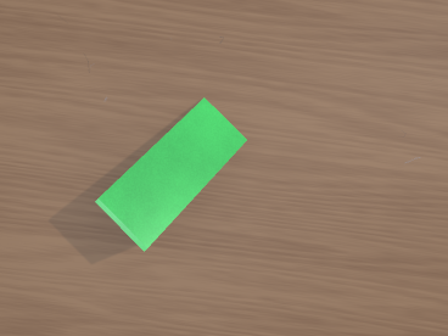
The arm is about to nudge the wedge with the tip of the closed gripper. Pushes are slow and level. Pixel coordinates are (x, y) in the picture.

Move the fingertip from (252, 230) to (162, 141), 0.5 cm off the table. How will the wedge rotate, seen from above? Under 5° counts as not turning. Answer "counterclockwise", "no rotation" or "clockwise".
counterclockwise
